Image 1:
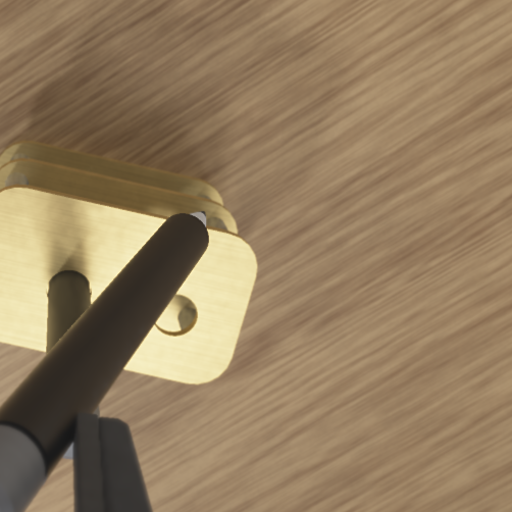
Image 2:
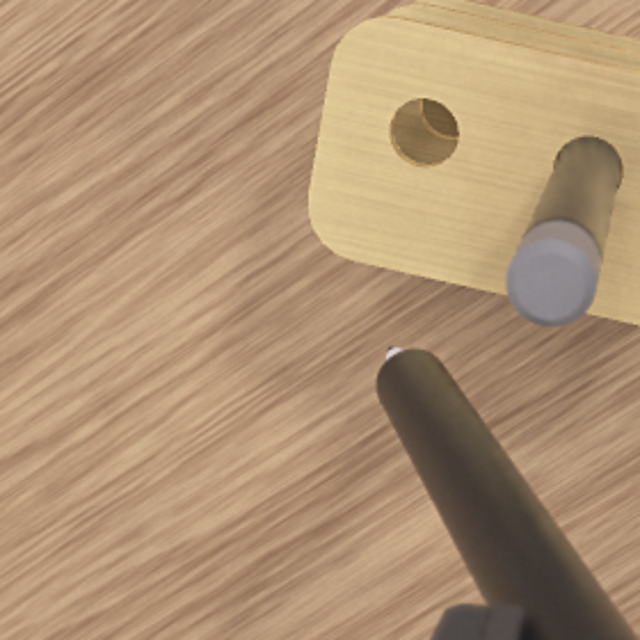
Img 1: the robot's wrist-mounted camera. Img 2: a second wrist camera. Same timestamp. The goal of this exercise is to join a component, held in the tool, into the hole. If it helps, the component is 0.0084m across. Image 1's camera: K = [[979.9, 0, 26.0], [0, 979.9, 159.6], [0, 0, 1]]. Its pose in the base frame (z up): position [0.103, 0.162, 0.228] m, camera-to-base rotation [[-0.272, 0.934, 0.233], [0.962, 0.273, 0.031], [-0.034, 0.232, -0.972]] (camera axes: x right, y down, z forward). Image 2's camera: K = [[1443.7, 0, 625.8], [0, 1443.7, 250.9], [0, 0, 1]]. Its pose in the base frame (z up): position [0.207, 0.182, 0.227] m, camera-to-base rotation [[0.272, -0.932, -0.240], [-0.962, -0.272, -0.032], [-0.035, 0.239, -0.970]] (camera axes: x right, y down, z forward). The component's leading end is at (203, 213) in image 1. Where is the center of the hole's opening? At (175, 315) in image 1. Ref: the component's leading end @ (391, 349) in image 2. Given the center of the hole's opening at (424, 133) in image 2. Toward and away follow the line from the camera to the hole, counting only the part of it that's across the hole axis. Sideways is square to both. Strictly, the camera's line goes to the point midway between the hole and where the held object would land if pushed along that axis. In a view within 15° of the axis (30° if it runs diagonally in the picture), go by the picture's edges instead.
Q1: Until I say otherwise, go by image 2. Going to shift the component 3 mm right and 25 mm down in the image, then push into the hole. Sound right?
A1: No. That move goes the wrong way. Swing the component's back end 21° left, pivoting on its leading end. Shift the component 3 mm right and 25 mm up in the image. Then guide it straight in.
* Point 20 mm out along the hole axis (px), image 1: (187, 358)
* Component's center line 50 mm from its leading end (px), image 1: (121, 316)
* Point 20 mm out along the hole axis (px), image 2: (394, 160)
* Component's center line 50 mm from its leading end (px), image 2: (481, 496)
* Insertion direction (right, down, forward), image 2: [0.03, -0.24, 0.97]
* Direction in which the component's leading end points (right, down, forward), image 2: [-0.32, -0.21, 0.92]
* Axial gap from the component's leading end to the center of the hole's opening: 13 mm
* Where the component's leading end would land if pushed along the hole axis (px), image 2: (410, 319)
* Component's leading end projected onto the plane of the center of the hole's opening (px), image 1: (193, 193)

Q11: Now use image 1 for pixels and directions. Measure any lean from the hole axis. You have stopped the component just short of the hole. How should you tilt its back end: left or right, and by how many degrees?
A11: Right, 19°

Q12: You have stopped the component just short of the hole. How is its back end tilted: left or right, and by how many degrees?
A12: Left, 19°

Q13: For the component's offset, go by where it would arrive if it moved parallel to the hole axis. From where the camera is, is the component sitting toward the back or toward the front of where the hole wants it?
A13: front

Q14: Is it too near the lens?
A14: Yes

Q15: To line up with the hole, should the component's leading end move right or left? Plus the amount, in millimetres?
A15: Left, 12 mm

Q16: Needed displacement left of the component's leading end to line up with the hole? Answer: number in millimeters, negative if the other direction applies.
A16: 12
